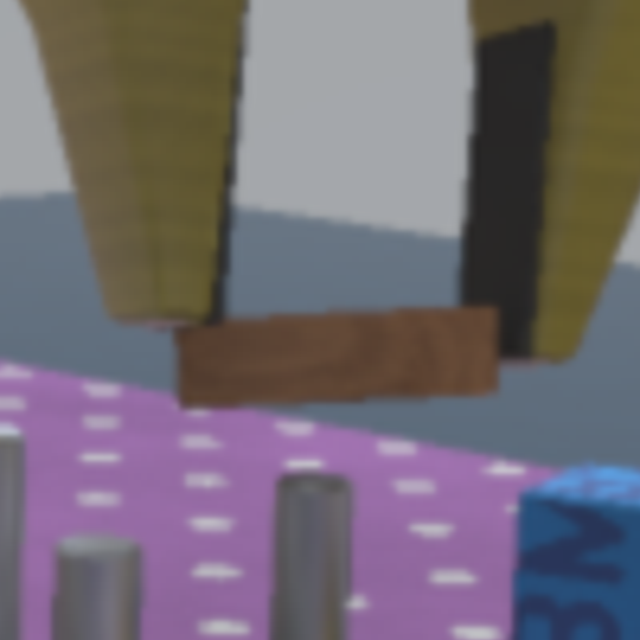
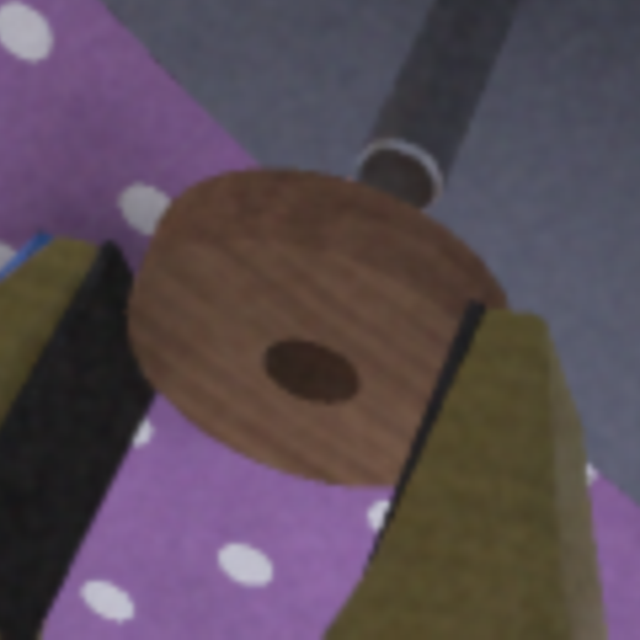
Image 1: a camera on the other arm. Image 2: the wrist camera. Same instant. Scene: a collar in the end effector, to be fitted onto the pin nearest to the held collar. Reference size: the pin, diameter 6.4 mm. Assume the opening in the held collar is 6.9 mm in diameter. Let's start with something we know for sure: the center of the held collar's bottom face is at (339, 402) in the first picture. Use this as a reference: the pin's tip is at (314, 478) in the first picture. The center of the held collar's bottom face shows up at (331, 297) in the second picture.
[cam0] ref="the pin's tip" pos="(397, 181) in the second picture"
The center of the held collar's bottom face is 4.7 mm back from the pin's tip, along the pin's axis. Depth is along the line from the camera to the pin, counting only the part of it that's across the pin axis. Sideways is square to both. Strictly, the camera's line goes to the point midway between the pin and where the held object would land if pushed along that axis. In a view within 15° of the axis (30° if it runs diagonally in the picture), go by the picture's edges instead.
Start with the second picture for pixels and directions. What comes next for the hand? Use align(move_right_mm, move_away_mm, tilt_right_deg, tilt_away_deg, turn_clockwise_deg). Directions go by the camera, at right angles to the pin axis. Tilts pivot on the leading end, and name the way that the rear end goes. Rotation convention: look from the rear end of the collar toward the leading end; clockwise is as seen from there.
align(0.9, -8.9, -6, -9, 0)
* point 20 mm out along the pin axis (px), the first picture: (324, 228)
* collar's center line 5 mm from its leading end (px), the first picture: (335, 341)
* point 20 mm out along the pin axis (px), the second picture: (323, 350)
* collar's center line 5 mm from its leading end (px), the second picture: (317, 349)
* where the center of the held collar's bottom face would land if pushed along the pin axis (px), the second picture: (348, 260)
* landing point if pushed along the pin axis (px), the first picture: (337, 458)
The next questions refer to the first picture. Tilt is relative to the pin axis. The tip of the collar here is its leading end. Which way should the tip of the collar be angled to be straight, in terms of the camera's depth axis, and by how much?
Away from the camera, 10°
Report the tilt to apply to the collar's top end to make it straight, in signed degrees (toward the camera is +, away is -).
+10°
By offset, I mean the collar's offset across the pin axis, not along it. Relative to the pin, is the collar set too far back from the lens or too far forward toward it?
Too far back from the lens, 8.8 mm.
